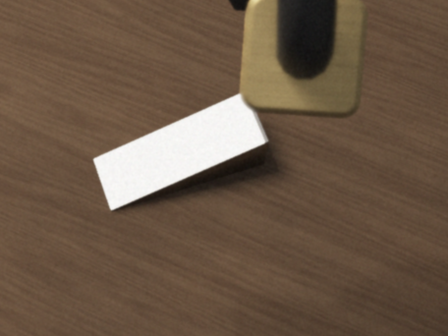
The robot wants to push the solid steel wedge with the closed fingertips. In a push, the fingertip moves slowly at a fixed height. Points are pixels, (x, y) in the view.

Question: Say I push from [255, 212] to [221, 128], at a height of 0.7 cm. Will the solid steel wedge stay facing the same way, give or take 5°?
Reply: No.
